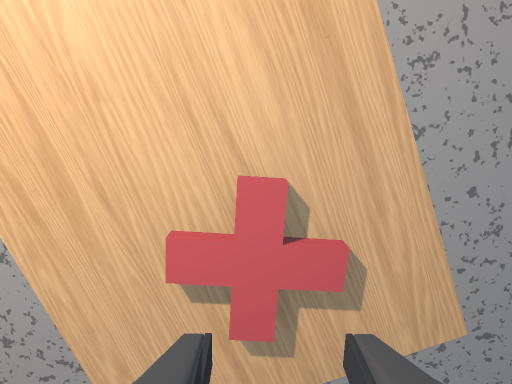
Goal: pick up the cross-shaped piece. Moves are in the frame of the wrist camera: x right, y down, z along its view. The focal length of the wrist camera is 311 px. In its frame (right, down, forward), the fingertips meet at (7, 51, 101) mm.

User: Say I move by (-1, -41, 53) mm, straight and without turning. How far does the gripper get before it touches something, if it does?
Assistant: All the way

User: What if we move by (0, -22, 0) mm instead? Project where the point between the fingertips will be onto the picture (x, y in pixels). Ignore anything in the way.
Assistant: (278, 281)

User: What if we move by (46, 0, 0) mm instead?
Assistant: (418, 349)

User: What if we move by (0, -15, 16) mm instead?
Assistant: (275, 289)

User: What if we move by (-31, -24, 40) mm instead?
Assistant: (203, 251)

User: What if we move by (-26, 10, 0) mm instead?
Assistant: (199, 379)
